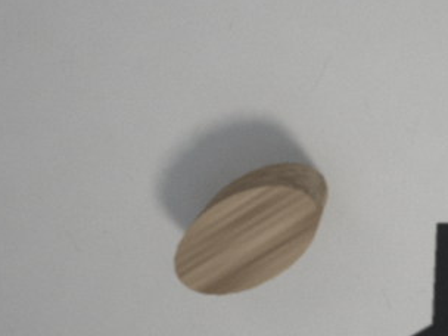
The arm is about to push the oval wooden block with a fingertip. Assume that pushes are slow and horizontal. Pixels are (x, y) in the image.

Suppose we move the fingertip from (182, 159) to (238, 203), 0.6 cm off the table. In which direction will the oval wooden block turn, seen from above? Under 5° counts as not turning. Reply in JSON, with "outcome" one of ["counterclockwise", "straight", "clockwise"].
{"outcome": "straight"}
